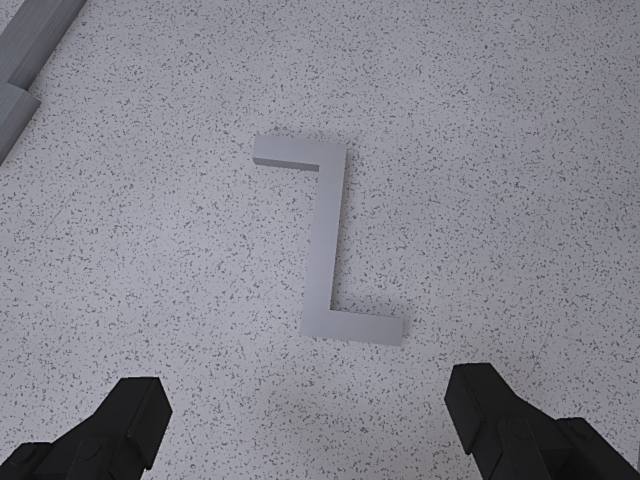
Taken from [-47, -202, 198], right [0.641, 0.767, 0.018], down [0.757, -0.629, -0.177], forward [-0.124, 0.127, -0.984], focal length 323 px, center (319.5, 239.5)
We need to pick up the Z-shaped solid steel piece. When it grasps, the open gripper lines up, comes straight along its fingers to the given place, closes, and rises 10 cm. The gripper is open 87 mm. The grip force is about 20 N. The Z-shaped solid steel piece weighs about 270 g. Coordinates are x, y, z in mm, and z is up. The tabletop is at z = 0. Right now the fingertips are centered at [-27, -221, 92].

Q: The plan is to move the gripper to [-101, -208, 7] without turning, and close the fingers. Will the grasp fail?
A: Yes

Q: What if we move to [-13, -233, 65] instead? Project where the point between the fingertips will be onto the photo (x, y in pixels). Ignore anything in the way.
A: [308, 419]

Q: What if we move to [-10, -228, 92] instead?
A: [327, 451]
